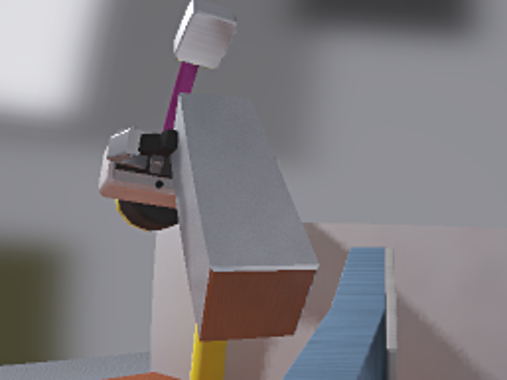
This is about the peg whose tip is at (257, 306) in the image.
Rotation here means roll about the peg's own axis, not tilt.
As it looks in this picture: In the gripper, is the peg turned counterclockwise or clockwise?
counterclockwise

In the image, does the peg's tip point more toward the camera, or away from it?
toward

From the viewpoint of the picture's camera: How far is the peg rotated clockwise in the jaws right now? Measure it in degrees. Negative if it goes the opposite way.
-10

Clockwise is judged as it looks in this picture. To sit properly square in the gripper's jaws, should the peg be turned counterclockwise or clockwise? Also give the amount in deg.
10 degrees clockwise
